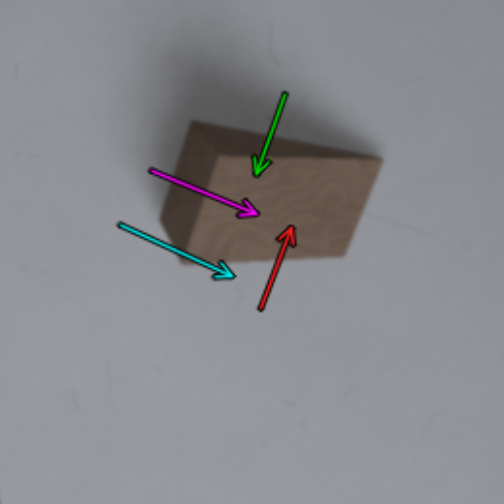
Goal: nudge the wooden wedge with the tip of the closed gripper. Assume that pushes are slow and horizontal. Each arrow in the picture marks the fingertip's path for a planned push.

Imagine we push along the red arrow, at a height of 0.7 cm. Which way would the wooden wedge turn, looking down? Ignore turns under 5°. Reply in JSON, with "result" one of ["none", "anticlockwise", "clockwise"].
{"result": "anticlockwise"}
